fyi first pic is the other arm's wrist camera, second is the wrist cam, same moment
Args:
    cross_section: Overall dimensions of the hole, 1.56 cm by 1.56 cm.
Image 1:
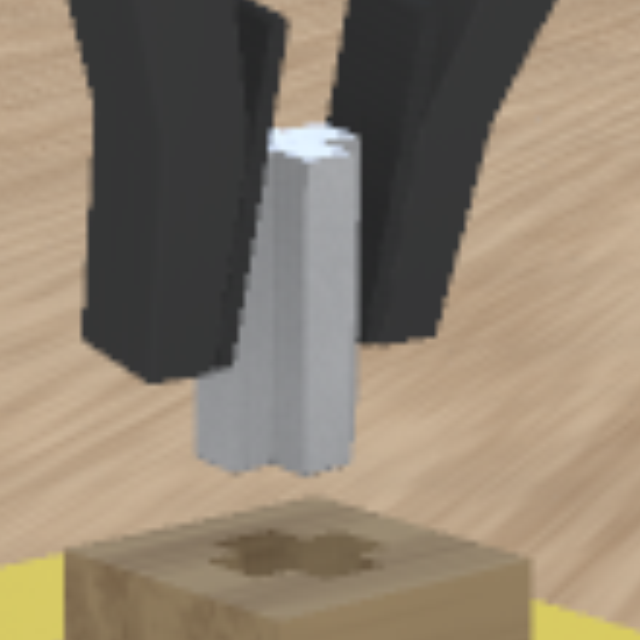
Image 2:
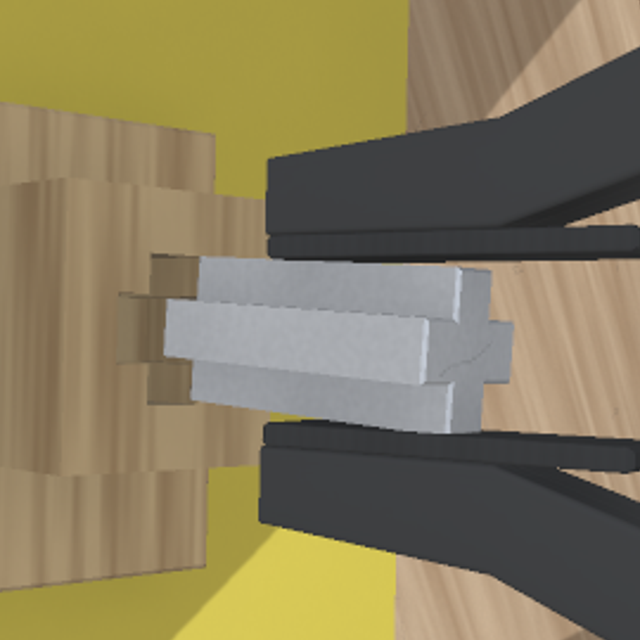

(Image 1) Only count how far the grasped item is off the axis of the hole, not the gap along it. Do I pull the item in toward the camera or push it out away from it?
Pull it in toward the camera, 3 mm.
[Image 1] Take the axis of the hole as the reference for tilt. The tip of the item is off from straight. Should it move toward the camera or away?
toward
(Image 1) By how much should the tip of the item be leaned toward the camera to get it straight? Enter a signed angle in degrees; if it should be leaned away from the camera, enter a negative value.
5.9°
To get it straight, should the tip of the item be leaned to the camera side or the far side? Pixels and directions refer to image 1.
Lean it 5.9° to the camera side.
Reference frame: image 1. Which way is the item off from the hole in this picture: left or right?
left
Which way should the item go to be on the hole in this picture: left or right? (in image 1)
right
